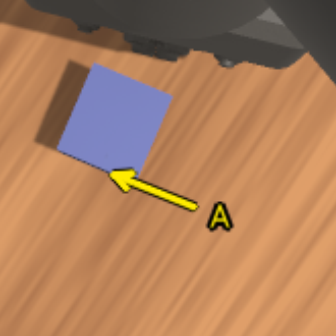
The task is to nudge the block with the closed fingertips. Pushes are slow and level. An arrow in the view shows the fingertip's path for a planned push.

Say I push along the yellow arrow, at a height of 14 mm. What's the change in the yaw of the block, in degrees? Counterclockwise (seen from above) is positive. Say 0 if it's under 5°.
-32
